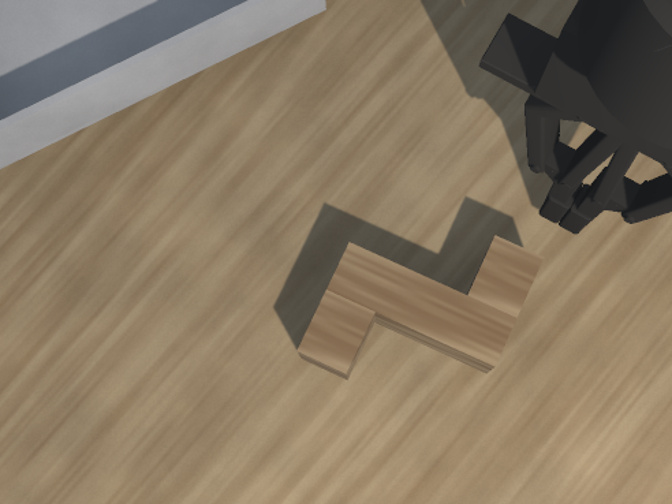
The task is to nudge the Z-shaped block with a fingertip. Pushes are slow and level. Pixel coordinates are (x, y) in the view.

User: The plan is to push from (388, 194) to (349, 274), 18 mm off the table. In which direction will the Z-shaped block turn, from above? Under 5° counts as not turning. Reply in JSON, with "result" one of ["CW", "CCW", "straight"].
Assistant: {"result": "CCW"}

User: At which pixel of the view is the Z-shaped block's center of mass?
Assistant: (419, 309)

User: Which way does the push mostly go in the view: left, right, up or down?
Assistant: down
